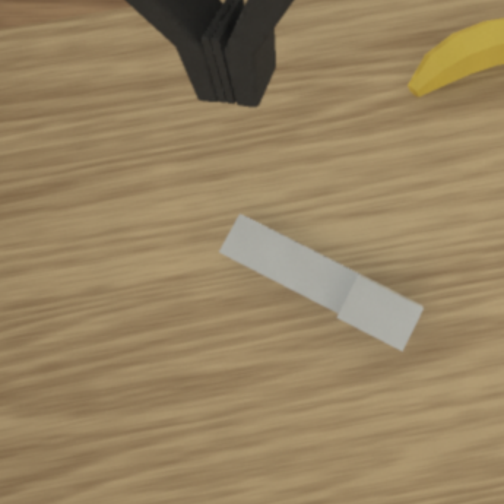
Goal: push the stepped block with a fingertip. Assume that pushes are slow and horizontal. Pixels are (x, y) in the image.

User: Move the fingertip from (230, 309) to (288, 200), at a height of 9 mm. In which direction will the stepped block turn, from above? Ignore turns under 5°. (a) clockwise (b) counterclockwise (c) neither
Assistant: a
